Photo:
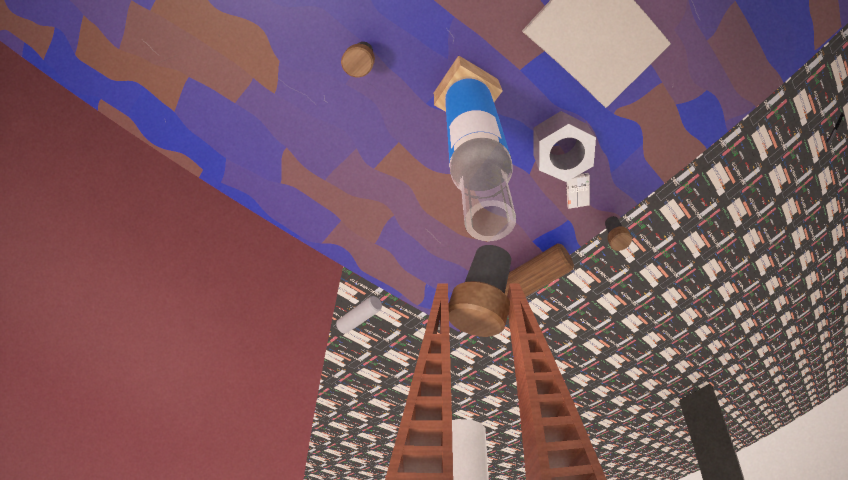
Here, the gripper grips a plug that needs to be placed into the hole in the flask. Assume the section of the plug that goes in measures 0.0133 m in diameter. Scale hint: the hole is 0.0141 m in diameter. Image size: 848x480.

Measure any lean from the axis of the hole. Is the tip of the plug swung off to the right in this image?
Yes.
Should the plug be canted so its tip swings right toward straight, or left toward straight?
Left
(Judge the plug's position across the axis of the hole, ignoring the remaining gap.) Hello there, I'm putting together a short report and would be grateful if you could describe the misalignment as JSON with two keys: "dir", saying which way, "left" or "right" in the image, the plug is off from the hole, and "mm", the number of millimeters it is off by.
{"dir": "left", "mm": 1}
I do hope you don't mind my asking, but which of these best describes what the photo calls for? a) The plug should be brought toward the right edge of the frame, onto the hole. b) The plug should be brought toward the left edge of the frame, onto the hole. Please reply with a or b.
a
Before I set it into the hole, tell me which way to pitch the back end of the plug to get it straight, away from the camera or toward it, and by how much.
Toward the camera by 8°
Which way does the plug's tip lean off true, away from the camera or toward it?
Toward
